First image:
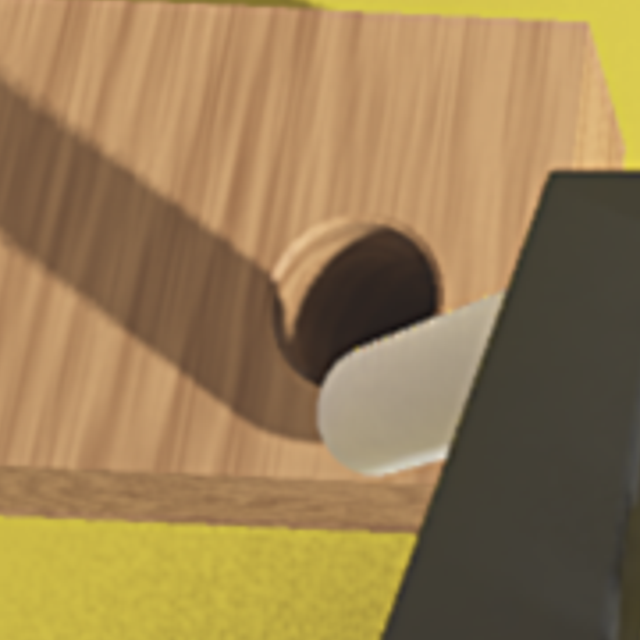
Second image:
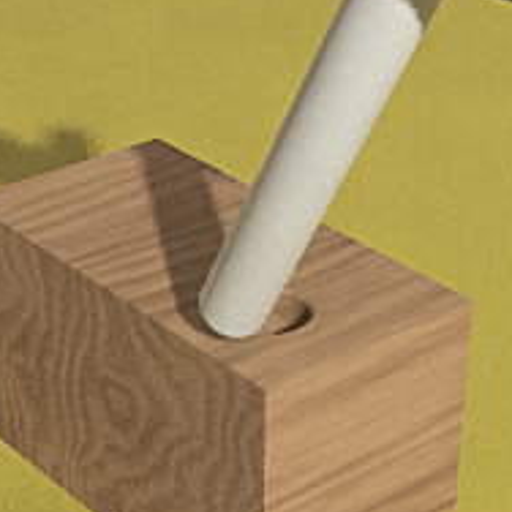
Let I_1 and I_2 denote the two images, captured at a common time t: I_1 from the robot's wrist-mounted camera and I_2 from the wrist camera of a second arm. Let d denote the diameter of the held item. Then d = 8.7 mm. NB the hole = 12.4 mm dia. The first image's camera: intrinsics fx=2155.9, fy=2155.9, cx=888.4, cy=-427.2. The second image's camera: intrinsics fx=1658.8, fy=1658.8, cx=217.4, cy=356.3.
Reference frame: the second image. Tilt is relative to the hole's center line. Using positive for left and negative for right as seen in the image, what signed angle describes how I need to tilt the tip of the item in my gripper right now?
-18°
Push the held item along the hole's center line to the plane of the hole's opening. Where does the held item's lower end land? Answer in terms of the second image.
(230, 339)
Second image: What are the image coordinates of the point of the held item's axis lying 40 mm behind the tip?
(346, 87)
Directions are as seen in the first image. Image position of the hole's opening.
(353, 303)
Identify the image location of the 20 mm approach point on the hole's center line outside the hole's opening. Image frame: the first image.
(298, 246)
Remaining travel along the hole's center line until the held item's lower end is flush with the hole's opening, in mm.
4 mm
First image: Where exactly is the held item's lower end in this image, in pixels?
(373, 410)
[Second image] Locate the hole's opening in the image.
(262, 309)
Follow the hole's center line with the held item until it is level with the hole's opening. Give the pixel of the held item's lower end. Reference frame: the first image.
(382, 418)
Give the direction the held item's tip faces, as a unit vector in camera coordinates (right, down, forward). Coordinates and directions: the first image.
[-0.51, 0.40, 0.76]
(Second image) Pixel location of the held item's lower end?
(230, 311)
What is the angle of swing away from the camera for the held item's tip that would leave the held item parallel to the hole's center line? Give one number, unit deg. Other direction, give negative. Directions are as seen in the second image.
-23
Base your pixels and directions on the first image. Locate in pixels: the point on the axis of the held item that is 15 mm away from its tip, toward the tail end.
(446, 386)
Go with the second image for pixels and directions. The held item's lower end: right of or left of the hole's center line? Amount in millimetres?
Left, 4 mm
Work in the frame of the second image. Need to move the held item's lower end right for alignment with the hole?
Yes
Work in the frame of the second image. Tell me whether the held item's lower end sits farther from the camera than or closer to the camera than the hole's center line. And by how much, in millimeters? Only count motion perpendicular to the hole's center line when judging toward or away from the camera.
Closer, 8 mm
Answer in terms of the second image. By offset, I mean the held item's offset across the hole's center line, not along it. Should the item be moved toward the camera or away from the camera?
away from the camera
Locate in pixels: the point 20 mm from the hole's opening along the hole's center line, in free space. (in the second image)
(264, 165)
